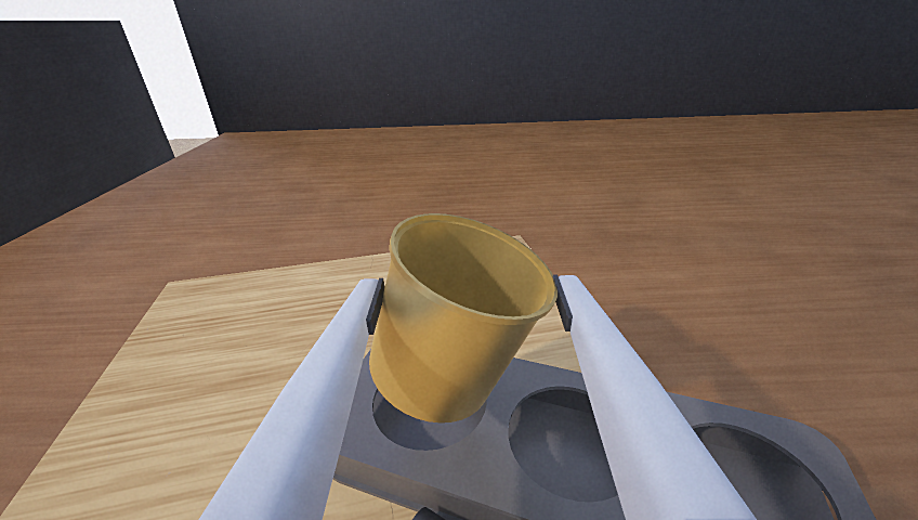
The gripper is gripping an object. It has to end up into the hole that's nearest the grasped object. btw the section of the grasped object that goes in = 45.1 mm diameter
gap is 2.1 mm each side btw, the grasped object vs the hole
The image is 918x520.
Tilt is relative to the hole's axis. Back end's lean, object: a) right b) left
a

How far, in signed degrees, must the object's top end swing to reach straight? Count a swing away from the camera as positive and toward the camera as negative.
+4°

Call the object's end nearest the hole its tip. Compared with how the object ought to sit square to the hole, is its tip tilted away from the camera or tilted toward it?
Away from the camera

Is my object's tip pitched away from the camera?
Yes.

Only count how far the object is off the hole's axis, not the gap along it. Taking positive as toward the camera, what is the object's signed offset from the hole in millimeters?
+13.1 mm

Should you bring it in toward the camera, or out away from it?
Out away from it

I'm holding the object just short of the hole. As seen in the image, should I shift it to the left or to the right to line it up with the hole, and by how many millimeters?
To the left, 1.7 mm

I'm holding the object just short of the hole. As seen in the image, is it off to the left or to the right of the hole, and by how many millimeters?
To the right, 1.7 mm

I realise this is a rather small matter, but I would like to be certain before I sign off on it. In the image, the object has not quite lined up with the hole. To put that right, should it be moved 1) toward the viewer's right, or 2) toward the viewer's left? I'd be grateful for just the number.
2
